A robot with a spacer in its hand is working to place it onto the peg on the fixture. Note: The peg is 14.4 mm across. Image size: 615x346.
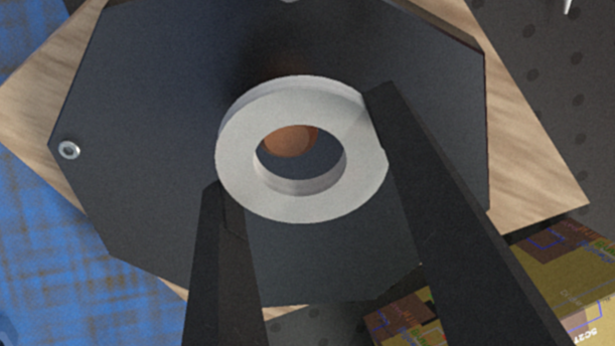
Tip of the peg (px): (286, 138)
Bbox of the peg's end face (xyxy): [263, 119, 309, 156]
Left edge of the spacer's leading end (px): (218, 147)
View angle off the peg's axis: 35.1 degrees
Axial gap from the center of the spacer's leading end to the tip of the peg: 2.4 mm
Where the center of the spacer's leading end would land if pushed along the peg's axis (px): (298, 140)
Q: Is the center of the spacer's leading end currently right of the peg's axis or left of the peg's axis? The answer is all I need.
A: Right
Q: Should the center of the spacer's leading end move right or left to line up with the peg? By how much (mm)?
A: Left, 2.7 mm
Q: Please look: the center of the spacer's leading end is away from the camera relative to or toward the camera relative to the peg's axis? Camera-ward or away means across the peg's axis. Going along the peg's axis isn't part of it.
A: Away
